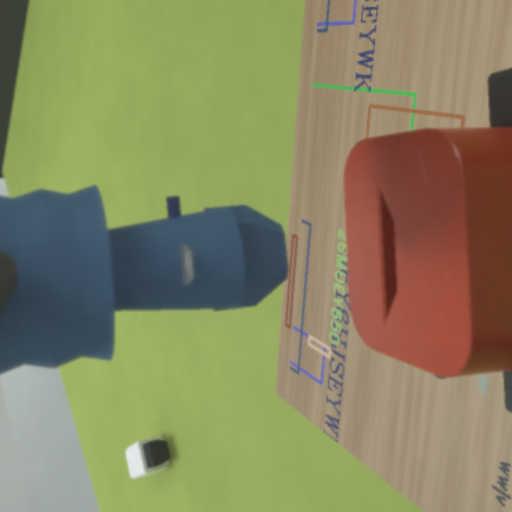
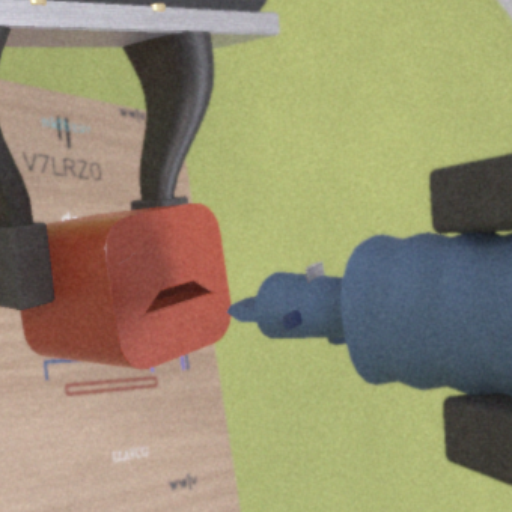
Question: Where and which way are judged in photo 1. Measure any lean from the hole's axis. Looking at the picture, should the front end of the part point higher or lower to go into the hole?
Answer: lower
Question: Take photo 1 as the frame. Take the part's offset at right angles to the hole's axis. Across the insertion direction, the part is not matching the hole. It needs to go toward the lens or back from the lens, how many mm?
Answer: Toward the lens, 1.3 mm.
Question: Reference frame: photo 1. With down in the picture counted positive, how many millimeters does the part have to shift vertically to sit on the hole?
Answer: 1.4 mm
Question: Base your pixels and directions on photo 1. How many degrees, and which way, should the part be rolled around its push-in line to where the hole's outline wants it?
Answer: 4° clockwise.
